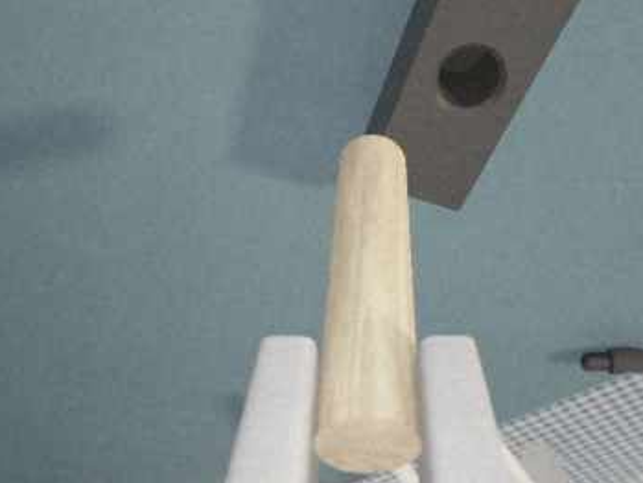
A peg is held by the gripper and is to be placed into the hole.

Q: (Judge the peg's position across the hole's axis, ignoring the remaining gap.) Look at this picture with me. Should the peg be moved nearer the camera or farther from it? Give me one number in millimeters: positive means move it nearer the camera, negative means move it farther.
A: +3.8 mm
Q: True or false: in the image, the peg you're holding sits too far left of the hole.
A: True
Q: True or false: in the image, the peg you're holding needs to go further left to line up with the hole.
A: False
